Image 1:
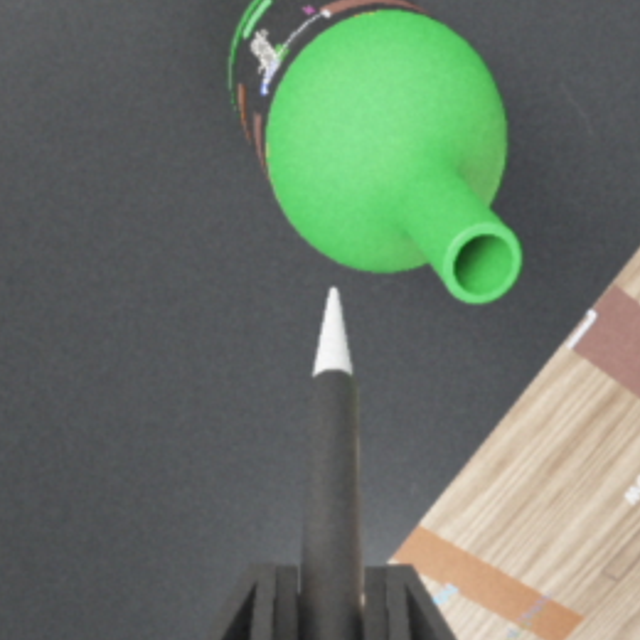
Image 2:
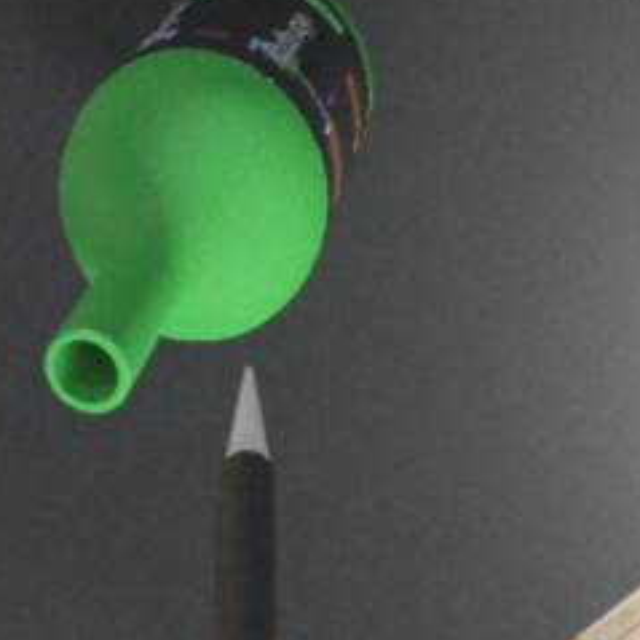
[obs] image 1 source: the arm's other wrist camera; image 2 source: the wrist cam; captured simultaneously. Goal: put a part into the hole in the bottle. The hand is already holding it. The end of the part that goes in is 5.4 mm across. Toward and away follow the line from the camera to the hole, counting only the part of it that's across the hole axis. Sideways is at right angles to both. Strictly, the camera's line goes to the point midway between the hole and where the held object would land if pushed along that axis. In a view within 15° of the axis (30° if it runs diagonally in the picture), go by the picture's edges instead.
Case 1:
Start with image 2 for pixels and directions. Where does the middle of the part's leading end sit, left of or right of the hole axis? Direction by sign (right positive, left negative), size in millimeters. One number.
19.0

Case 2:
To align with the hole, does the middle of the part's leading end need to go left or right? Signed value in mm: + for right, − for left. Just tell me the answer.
-19.0

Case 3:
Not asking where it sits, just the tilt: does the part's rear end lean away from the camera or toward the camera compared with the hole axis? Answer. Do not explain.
toward

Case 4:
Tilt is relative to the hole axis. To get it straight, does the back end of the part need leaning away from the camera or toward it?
Away from the camera

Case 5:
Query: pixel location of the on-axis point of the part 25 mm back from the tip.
(247, 455)

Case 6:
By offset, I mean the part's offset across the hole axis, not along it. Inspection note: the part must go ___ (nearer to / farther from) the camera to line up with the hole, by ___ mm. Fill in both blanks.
Farther from, 13.1 mm

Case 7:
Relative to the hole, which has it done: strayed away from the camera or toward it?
toward

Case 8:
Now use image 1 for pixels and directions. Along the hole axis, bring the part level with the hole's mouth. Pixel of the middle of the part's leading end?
(333, 291)

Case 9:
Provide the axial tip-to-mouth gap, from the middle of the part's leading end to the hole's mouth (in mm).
0.3

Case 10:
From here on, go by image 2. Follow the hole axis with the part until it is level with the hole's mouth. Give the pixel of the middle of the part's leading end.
(249, 370)

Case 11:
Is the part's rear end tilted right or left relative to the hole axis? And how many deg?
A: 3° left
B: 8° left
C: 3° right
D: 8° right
D

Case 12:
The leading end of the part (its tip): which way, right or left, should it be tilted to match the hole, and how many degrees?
Right, 8°

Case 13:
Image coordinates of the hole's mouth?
(86, 372)

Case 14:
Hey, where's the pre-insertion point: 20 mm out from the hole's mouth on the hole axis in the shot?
(41, 443)

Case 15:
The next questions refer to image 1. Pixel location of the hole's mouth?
(482, 264)

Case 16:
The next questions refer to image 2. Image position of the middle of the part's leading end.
(248, 371)

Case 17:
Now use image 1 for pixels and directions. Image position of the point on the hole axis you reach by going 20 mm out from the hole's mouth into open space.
(524, 314)

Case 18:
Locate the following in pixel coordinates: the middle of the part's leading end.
(334, 291)
